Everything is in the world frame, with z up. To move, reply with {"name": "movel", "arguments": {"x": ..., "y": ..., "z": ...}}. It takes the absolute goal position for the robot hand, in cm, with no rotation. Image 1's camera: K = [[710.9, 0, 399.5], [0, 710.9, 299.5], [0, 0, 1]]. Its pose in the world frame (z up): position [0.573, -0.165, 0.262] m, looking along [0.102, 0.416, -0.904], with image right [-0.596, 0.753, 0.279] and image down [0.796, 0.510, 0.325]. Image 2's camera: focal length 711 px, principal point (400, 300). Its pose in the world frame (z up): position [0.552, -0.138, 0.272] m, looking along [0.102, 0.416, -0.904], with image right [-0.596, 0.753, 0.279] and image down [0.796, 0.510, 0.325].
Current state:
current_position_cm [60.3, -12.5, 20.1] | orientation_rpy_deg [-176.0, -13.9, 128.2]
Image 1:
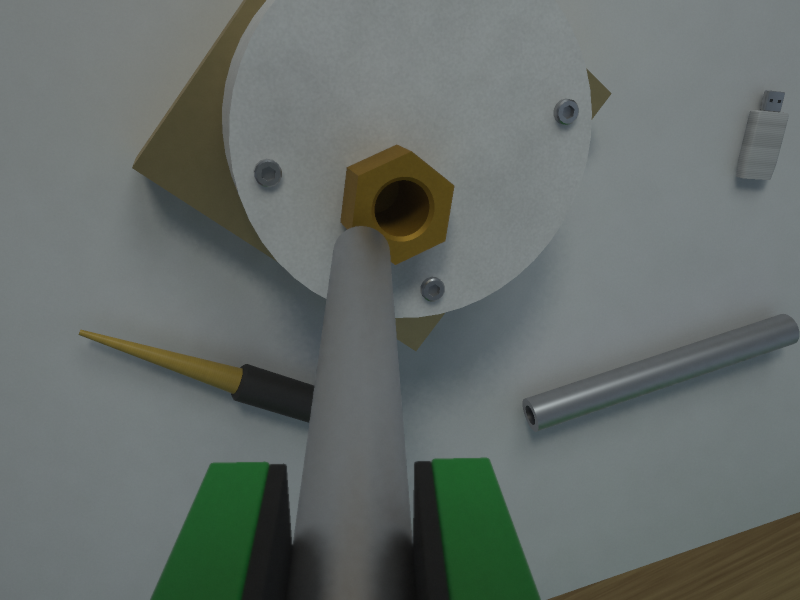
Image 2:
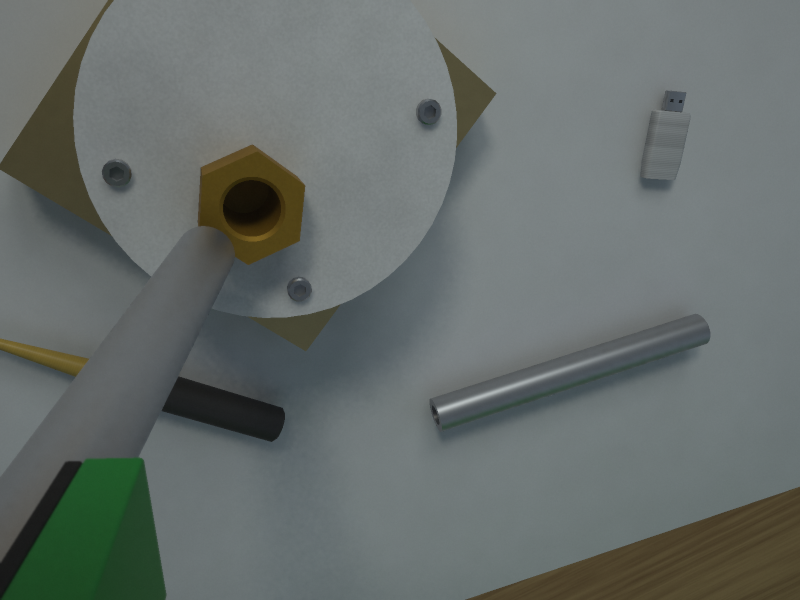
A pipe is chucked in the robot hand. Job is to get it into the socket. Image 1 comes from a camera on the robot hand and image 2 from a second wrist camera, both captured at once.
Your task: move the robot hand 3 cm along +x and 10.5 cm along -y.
{"name": "movel", "arguments": {"x": 63.3, "y": -23.0, "z": 20.1}}
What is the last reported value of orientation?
[-176.0, -13.9, 128.2]
